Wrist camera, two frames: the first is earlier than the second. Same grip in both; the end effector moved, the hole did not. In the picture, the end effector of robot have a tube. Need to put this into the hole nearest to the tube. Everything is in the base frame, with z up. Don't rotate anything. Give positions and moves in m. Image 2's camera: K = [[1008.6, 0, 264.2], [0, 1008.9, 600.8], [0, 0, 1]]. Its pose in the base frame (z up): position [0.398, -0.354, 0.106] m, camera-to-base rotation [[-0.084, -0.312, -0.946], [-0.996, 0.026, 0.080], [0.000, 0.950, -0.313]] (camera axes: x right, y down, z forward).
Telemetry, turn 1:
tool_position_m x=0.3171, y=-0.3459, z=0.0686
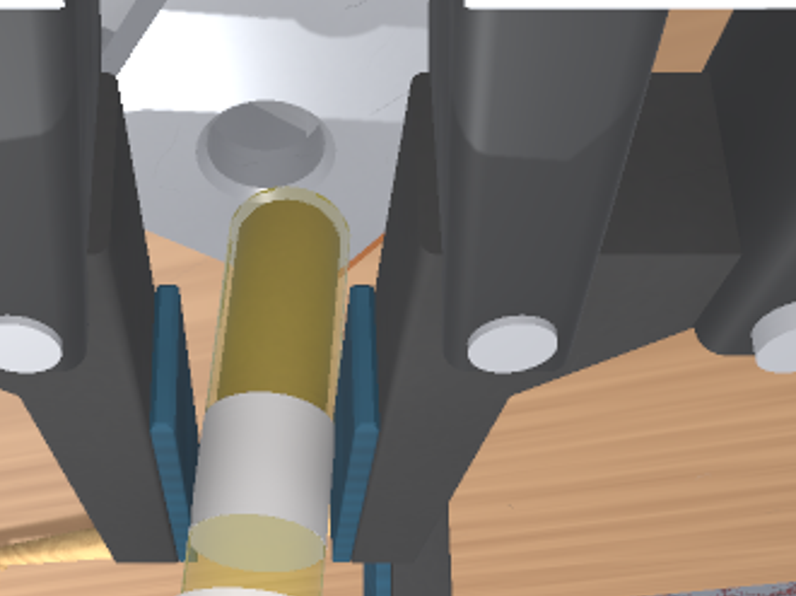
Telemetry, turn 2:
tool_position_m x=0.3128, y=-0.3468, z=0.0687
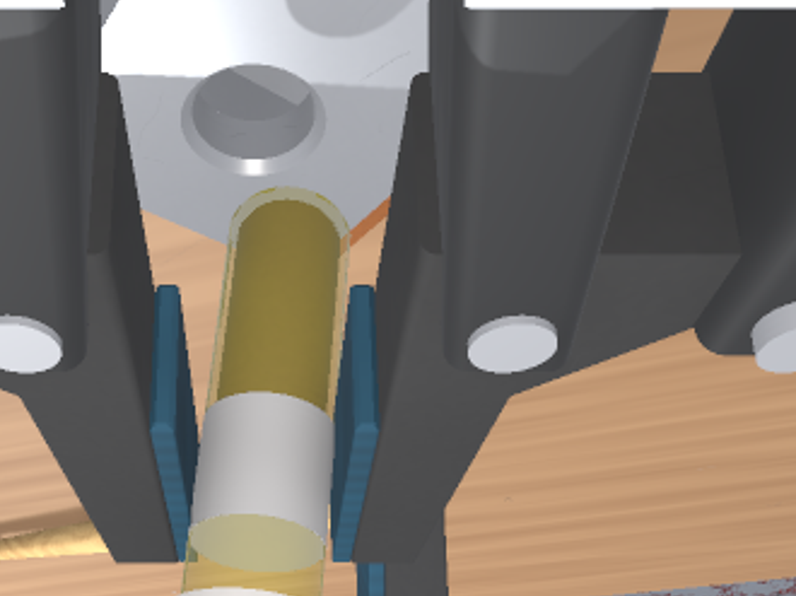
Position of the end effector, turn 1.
x=0.3171, y=-0.3459, z=0.0686
